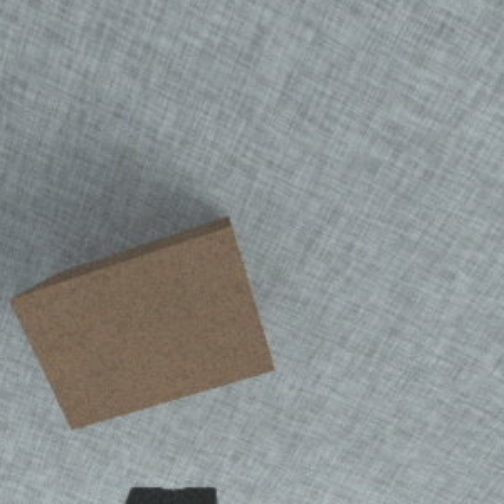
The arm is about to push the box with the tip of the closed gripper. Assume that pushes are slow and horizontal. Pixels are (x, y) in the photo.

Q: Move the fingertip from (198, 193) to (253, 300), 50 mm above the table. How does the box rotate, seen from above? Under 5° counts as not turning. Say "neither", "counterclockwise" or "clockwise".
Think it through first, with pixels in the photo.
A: In the photo, it goes mostly down.
The center of mass is at (154, 316). Projected to the push's height, it's at (150, 325).
The push's line passes right of the center of mass.
Pushing down, right of the center of mass, turns it clockwise.
Answer: clockwise
